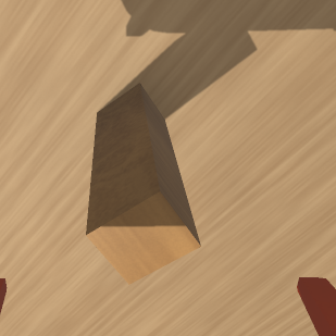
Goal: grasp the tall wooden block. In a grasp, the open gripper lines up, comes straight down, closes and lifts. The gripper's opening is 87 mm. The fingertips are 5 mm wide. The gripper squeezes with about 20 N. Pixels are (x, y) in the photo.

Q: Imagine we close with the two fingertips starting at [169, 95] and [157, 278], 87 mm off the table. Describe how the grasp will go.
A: It slips out as the fingers close.
